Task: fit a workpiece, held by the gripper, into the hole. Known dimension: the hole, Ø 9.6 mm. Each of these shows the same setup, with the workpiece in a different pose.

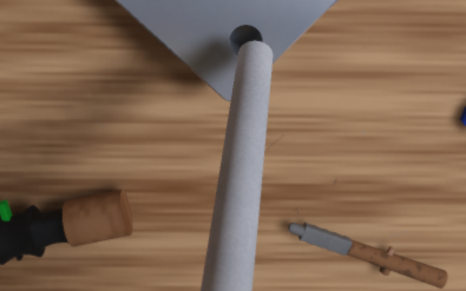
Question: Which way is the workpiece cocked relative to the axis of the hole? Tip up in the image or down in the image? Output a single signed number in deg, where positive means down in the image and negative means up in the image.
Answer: -22
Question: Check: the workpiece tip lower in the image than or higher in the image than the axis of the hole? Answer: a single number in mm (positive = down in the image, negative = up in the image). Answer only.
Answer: 1

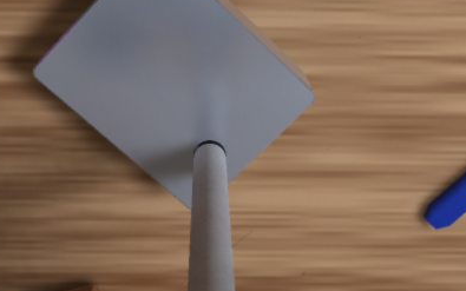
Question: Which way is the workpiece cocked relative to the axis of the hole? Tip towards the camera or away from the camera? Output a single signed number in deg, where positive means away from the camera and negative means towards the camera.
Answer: 0
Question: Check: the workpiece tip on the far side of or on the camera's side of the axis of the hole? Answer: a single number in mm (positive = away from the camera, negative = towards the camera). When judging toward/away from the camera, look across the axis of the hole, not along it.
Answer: 0

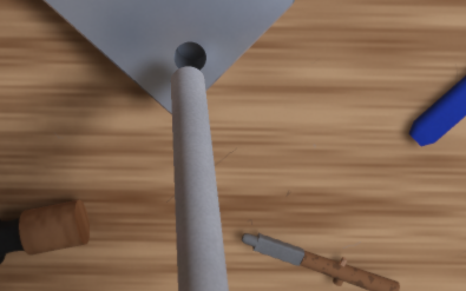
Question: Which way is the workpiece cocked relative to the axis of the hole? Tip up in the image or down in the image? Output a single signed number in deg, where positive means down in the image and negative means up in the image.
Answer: -17
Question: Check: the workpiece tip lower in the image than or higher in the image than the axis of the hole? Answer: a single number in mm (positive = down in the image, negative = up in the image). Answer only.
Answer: 3
